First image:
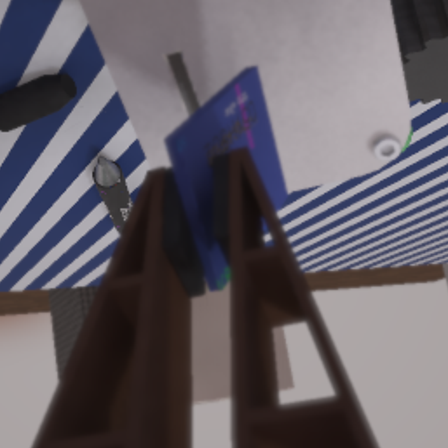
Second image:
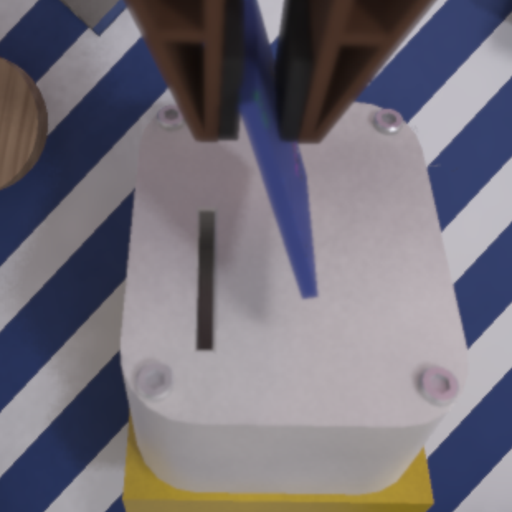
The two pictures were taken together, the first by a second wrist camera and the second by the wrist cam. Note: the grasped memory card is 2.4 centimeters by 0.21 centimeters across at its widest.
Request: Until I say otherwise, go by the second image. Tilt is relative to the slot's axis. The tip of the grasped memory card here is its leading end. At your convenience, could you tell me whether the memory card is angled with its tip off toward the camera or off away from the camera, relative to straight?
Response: Toward

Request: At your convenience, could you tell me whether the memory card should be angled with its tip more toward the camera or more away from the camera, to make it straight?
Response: Away

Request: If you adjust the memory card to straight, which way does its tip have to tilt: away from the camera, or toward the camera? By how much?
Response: Away from the camera, 11 degrees

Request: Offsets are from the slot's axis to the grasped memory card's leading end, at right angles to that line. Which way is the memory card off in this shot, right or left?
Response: It's off to the right.

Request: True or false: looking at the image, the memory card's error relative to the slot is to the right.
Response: True

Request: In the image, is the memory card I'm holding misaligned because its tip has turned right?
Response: Yes
